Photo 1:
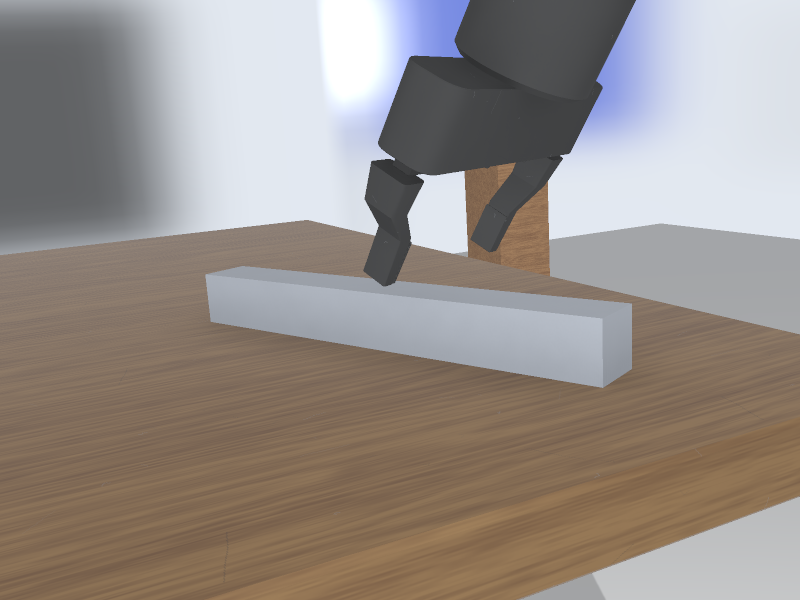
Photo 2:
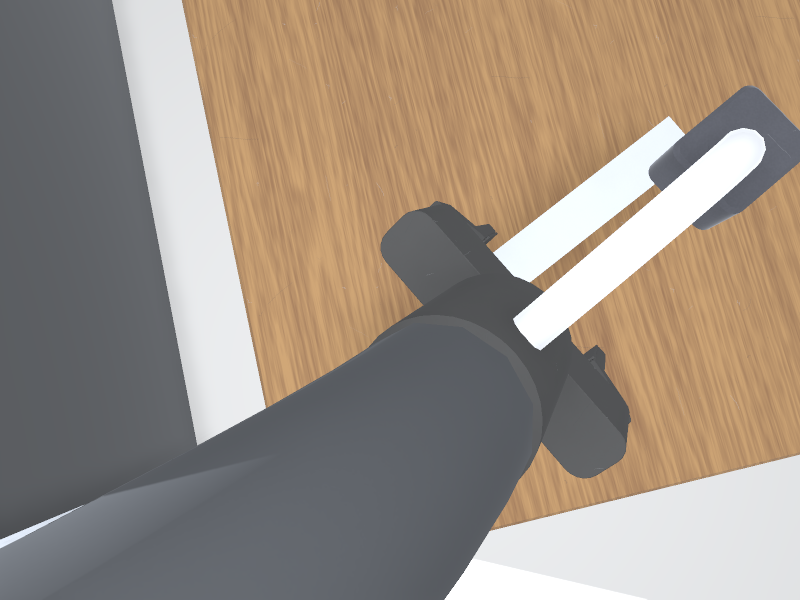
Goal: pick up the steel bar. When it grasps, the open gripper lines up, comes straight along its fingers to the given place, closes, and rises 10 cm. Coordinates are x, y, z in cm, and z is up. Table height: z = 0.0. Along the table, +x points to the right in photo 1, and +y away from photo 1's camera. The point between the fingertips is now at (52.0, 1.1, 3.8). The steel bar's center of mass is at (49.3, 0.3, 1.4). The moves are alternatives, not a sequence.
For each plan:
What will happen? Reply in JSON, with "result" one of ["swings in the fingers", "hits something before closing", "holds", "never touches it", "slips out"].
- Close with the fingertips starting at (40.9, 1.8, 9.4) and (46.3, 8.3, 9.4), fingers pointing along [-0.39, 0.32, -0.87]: {"result": "never touches it"}
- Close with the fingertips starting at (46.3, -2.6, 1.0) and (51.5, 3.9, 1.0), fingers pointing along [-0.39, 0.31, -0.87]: {"result": "holds"}
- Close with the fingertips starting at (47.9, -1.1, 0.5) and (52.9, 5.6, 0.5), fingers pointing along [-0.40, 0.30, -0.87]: {"result": "holds"}
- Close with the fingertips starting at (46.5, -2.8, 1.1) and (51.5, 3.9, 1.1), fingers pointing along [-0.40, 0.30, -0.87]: {"result": "holds"}
